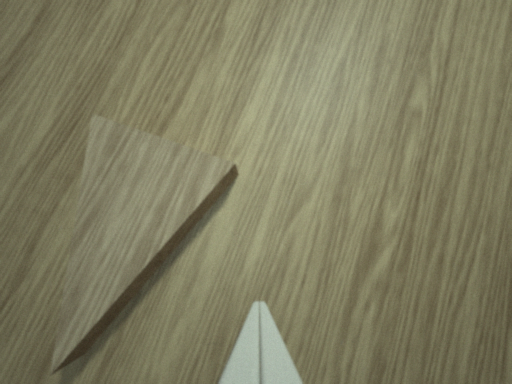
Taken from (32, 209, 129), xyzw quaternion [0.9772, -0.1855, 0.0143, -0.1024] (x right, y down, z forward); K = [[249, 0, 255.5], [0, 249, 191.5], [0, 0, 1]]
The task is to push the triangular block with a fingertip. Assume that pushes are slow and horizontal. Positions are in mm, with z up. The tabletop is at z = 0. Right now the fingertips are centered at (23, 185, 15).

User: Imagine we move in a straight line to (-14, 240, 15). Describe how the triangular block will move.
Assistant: It slides along with almost no turn.
